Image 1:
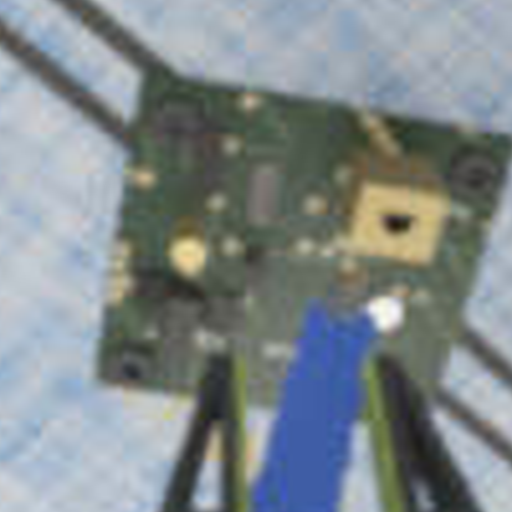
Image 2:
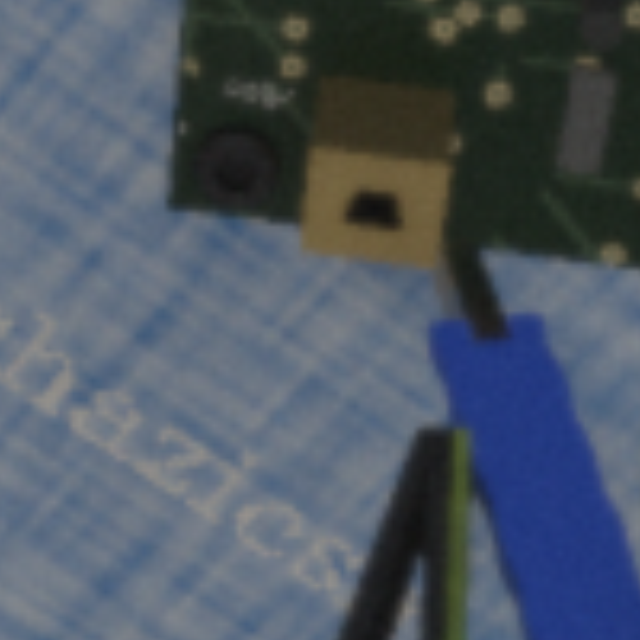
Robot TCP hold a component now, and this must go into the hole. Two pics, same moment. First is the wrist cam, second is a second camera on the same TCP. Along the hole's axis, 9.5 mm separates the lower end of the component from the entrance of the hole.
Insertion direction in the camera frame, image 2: [0.03, -0.61, 0.79]
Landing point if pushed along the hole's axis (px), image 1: [345, 236]
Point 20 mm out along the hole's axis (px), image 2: [359, 350]
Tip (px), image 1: [352, 273]
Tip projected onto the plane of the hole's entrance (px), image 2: [458, 186]
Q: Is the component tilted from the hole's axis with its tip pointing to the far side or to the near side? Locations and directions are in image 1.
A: Far side
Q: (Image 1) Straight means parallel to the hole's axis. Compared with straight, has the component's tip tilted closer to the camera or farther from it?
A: Farther from the camera.
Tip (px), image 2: [455, 249]
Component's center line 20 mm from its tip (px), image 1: [331, 360]
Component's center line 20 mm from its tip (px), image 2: [510, 404]
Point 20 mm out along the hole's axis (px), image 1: [421, 306]
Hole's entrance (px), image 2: [374, 209]
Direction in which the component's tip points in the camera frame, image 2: [-0.18, -0.62, 0.77]
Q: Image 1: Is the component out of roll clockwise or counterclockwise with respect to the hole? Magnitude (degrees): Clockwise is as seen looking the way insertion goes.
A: Unclear from this view: probably between 18 degrees clockwise and 13 degrees counterclockwise. I'd look again from closer, or from another side.
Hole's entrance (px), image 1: [397, 224]
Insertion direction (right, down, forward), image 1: [0.01, -0.48, 0.88]
